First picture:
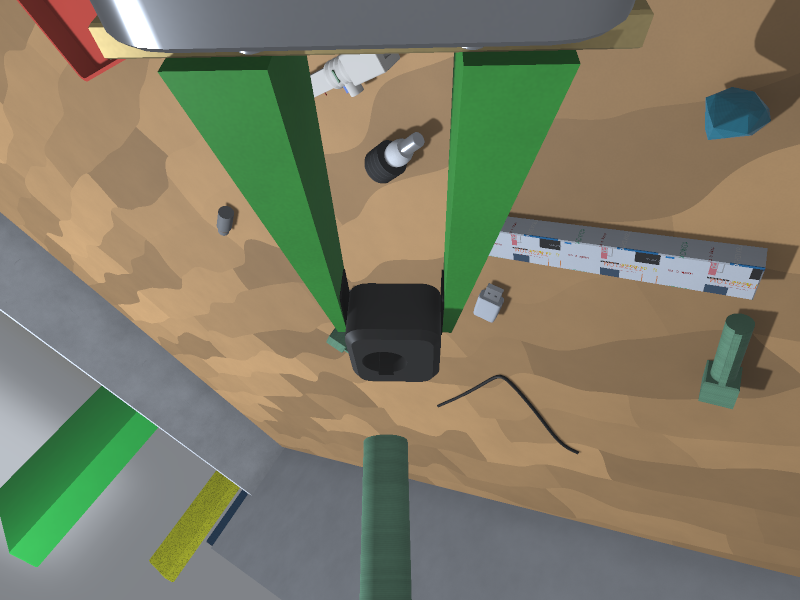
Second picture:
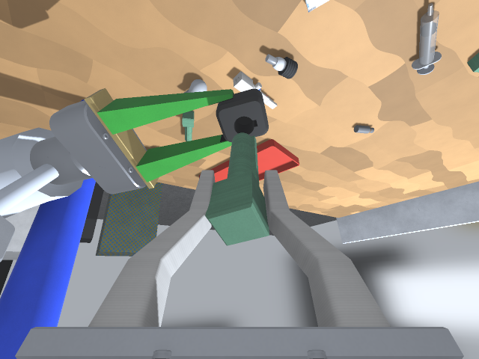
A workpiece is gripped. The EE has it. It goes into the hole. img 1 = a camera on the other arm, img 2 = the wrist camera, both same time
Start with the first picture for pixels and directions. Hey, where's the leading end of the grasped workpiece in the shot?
(385, 441)
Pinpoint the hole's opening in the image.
(384, 362)
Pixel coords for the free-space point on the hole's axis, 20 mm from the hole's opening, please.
(381, 420)
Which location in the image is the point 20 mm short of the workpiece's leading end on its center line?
(385, 512)
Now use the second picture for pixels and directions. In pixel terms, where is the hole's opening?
(244, 126)
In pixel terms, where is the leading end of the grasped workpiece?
(242, 142)
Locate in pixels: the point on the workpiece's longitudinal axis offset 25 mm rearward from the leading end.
(241, 163)
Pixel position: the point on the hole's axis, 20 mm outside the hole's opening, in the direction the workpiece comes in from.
(243, 139)
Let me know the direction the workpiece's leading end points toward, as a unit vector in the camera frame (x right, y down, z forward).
[0.03, -0.59, 0.80]
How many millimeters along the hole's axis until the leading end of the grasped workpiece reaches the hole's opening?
26.9 mm
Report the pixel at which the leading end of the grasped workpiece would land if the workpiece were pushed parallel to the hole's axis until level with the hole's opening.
(242, 124)
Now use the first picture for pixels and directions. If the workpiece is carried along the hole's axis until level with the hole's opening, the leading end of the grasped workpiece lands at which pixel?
(389, 361)
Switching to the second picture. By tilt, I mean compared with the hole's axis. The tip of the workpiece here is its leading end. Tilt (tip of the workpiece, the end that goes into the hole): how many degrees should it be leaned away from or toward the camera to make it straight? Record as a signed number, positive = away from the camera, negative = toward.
-2.7°
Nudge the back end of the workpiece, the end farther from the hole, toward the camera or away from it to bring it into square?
Away from it
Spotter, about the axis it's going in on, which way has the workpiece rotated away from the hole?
Counterclockwise
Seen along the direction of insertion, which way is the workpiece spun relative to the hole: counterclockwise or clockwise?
It's spun counterclockwise.
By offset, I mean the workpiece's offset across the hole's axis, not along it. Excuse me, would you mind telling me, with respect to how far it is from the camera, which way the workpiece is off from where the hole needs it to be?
Too near the camera
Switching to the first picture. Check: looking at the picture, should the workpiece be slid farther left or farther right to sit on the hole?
Farther left
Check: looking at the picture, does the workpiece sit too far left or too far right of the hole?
Too far right
